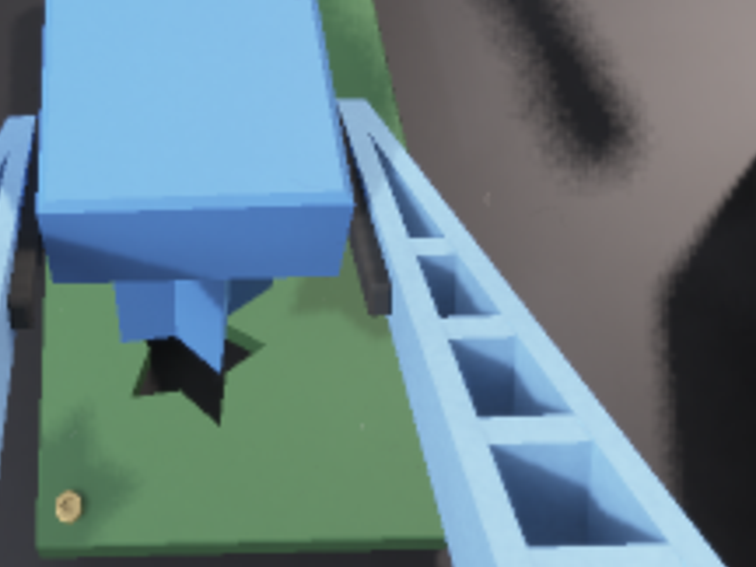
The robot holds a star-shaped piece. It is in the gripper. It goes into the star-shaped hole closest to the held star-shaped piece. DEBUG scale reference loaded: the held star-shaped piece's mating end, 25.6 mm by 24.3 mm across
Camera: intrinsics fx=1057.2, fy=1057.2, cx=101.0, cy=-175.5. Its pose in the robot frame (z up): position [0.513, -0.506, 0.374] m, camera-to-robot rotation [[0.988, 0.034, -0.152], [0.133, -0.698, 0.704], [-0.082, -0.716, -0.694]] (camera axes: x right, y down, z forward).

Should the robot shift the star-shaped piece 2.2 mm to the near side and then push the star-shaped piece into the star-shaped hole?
Not yet. That move goes the wrong way. Move the star-shaped piece 2.2 mm to the far side. Then push it straight in.

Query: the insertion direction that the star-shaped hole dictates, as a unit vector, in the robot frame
[0.00, 0.00, -1.00]

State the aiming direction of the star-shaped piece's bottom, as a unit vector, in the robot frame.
[-0.02, 0.00, -1.00]

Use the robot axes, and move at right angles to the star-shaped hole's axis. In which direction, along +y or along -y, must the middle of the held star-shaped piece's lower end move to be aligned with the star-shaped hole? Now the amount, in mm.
+y, 2.1 mm
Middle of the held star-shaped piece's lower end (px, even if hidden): (188, 292)
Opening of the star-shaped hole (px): (190, 347)
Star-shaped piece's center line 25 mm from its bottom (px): (187, 222)
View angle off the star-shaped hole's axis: 20°
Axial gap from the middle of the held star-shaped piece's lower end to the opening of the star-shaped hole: 30.0 mm
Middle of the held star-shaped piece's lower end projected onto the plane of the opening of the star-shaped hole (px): (192, 360)
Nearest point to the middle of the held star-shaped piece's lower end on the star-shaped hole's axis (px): (185, 279)
